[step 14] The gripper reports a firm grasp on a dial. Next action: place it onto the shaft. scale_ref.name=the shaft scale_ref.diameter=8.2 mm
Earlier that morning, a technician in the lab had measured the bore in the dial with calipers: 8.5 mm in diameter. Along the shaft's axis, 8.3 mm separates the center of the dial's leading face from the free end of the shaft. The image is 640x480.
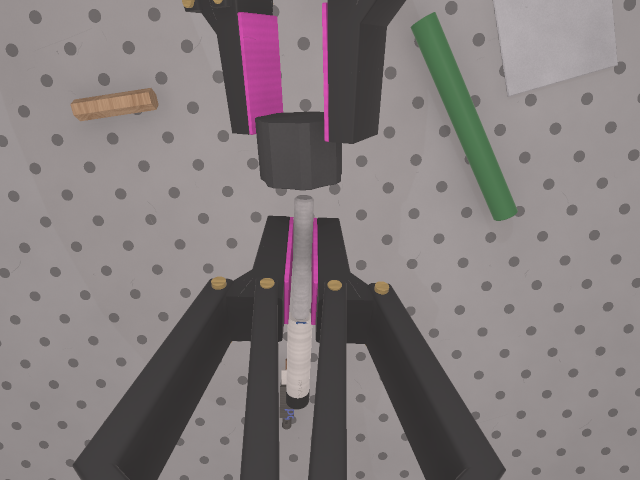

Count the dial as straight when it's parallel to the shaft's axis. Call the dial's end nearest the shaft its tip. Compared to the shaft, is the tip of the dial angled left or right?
Right.
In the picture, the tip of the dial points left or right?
right
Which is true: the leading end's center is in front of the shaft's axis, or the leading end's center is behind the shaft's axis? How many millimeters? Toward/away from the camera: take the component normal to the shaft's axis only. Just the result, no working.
1 mm in front
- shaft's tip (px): [304, 197]
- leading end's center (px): [302, 178]
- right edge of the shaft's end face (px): [312, 197]
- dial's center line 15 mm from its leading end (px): [300, 139]
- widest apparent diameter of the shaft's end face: 16 px
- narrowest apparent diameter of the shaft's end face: 5 px
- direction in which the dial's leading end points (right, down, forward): [0.03, 0.91, 0.42]
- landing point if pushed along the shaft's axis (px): [301, 198]
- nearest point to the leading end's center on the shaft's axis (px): [304, 177]
